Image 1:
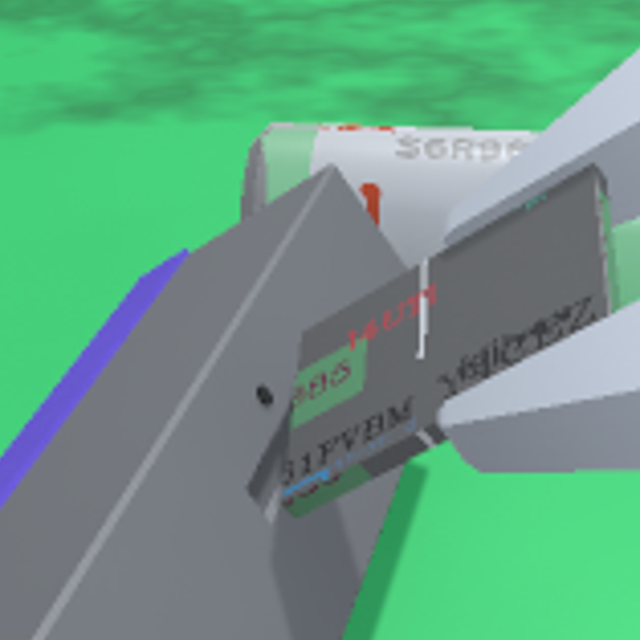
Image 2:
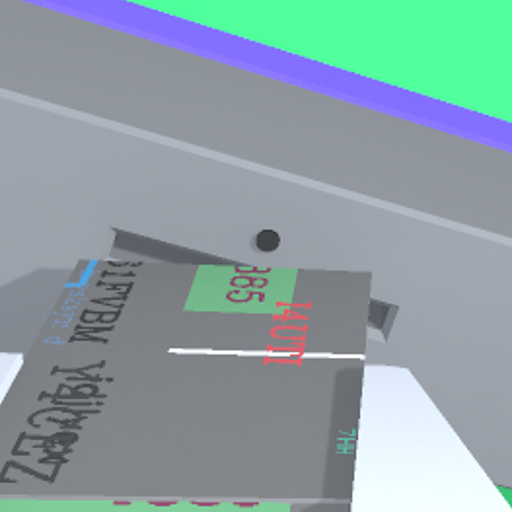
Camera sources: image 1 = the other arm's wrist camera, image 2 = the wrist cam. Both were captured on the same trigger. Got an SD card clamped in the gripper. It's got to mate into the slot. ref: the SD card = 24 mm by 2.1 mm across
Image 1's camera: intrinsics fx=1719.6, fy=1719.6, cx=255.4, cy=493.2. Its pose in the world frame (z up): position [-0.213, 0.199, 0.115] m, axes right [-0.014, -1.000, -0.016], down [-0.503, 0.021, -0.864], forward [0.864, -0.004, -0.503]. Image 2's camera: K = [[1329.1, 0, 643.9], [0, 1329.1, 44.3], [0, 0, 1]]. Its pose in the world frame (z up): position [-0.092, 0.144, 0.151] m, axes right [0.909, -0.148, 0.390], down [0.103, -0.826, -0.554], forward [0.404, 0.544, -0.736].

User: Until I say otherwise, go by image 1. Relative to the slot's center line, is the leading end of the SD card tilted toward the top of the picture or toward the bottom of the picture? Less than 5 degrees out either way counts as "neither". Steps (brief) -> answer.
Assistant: Leading end at x=297, y=421
30 mm back along its center line: x=588, y=260
If it were straight, that would be at x=588, y=260
The difference has a component of 0.0 px toward the top of the picture
At about 12.28 px/mm, that's 0.0 / 12.28 = 0.0 mm
Its rear end leans asin(0.0 / 30) = 0° that way
Final answer: neither

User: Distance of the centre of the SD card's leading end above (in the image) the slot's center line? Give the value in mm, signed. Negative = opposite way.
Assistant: +1.0

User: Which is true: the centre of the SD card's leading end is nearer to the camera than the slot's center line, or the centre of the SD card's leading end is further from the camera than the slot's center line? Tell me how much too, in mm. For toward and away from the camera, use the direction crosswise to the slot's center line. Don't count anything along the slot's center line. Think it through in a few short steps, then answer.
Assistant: Image 1: leading end at x=297, y=421, slot at x=292, y=436
Image 2: leading end at x=228, y=275, slot at x=251, y=286
Let g be the gap along the axis, d the offset away from image 1's camera, and s the offset downward in image 1
s ≈ -1.0 mm
In image 1 it looks 1.0 mm out along the axis: 0.9 g + 0.44 d = 1.0
In image 2 it looks -2.1 mm across the axis (right is positive): 0.93 d - 0.36 s = -2.1
Solving: g = 2.4 mm, d = -2.6 mm
Final answer: Nearer, 2.6 mm

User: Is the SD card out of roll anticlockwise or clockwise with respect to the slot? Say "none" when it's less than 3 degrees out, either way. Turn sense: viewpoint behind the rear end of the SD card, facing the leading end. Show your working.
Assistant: Across its leading end, its midline runs from x=290, y=414 to x=305, y=429
Matched to the slot, that would run from x=291, y=412 to x=304, y=430
So it's rolled about 15° anticlockwise
Final answer: Anticlockwise
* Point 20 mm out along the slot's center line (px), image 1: x=475, y=336
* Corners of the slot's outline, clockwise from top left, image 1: x=313, y=368, x=328, y=388, x=269, y=513, x=252, y=491
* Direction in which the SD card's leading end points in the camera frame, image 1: [-0.78, 0.42, 0.47]
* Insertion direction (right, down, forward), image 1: [-0.78, 0.42, 0.47]
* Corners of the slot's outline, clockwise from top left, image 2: x=114, y=235, x=389, y=310, x=380, y=334, x=106, y=260
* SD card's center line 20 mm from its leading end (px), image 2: x=188, y=406
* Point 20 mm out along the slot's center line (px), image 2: x=217, y=414
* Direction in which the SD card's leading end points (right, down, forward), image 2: [-0.15, -0.30, 0.94]
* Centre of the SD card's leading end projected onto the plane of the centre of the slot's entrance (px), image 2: x=232, y=262
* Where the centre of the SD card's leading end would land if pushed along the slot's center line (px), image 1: x=276, y=433

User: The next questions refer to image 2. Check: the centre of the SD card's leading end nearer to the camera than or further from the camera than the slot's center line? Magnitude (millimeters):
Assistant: Nearer, 1.8 mm

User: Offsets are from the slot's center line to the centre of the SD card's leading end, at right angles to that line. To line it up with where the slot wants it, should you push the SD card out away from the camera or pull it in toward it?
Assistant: Push out
